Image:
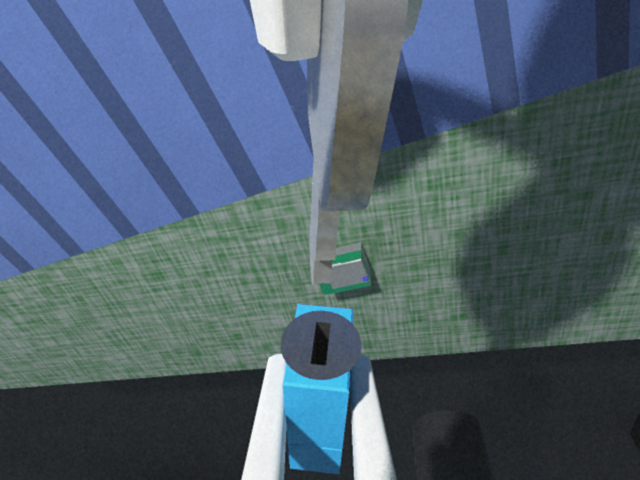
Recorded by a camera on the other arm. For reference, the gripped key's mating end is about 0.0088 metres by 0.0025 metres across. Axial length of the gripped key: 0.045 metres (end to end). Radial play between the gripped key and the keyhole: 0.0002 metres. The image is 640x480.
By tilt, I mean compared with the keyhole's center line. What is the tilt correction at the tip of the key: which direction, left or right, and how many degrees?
Right, 2°
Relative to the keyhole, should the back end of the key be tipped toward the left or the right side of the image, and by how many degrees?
Toward the left side, 2 degrees
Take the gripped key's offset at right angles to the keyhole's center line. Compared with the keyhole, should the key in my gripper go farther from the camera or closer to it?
It should go farther from the camera.
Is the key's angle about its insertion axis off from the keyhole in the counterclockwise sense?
Yes.
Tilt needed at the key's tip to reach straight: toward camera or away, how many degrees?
Toward, 9°
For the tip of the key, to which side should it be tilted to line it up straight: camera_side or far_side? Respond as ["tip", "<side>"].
["tip", "camera_side"]
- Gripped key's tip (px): (319, 276)
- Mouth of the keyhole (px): (320, 342)
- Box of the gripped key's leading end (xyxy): [310, 269, 328, 284]
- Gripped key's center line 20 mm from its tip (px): (328, 175)
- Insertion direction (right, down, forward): [-0.01, 0.76, 0.65]
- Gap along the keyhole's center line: 18.9 mm
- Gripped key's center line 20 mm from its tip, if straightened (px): (321, 159)
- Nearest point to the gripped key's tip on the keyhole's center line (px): (322, 270)
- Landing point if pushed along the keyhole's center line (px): (318, 348)
